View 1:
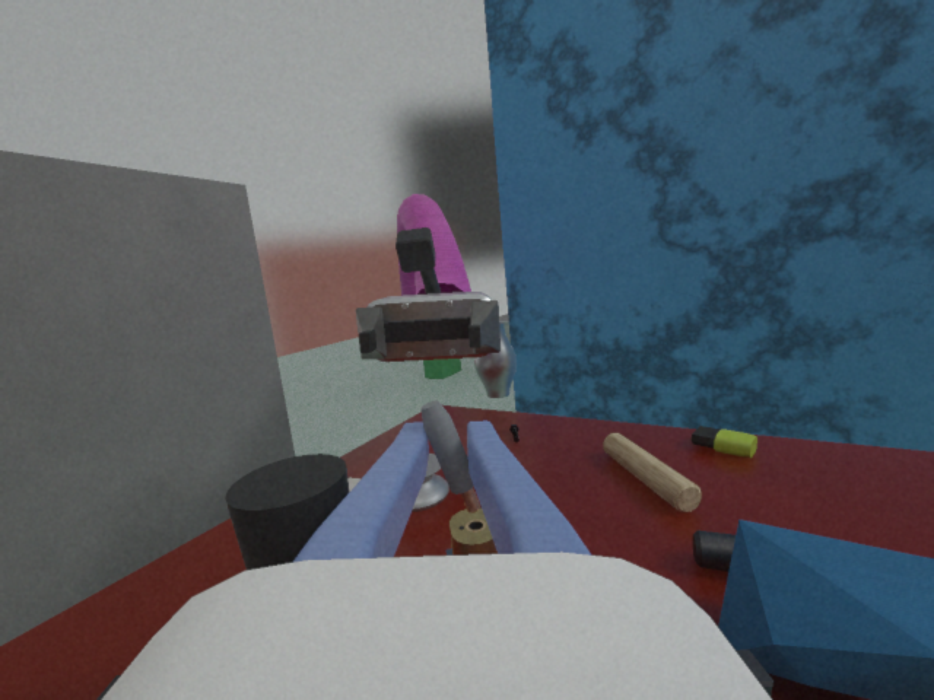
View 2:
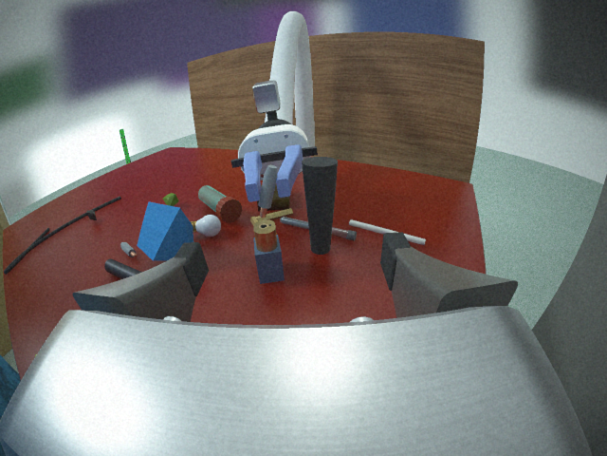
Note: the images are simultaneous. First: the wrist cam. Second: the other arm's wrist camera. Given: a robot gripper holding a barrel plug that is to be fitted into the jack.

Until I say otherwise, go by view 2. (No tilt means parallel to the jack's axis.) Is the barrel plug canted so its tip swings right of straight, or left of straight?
Left
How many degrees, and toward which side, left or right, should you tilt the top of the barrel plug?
16 degrees, left
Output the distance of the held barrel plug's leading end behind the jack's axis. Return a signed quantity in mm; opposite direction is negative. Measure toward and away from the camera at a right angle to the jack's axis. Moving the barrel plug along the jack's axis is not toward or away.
2
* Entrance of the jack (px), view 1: x=475, y=525
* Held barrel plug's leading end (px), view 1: x=474, y=509
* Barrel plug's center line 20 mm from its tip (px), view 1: x=455, y=464
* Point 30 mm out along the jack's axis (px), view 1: x=468, y=454
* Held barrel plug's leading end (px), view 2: x=262, y=216
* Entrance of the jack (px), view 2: x=263, y=226
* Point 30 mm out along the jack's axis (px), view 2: x=259, y=194
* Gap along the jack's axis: 8 mm
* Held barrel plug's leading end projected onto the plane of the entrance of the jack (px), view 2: x=263, y=225
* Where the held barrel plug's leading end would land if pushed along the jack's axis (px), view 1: x=476, y=528
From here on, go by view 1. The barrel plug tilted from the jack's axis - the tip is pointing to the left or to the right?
Right
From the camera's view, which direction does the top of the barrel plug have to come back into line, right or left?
Right
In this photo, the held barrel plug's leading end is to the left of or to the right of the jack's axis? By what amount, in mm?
0 mm
